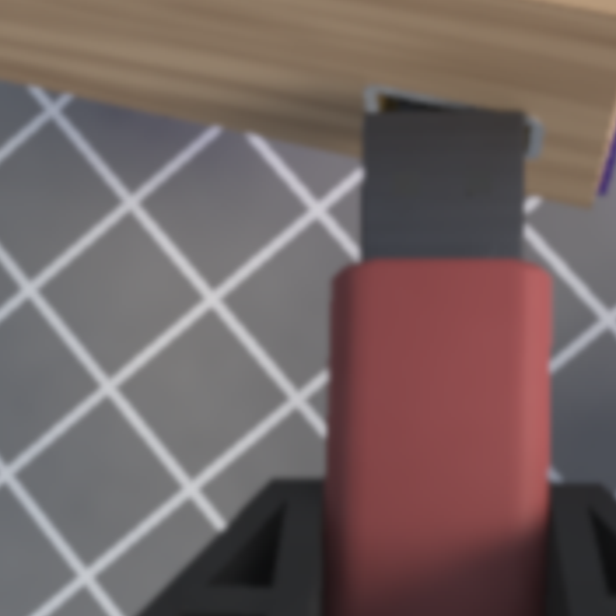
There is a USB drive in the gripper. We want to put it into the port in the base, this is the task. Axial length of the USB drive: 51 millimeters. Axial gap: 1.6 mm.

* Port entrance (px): (453, 122)
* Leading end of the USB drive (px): (443, 123)
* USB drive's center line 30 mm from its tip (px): (434, 514)
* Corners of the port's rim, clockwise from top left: (375, 90), (532, 123), (528, 153), (379, 122)
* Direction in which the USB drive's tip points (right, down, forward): [0.03, -1.00, 0.08]
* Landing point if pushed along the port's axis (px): (449, 103)

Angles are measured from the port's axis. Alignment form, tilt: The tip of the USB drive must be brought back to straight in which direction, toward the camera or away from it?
The tip must be brought back 1.6° toward the camera.

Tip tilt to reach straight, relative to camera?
1.6° toward the camera.

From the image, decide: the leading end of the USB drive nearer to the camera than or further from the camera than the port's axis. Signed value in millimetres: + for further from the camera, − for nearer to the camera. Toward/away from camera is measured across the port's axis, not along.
-2.7

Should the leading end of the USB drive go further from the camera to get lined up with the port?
Yes

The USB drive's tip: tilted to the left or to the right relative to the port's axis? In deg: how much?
Left, 14.8 degrees
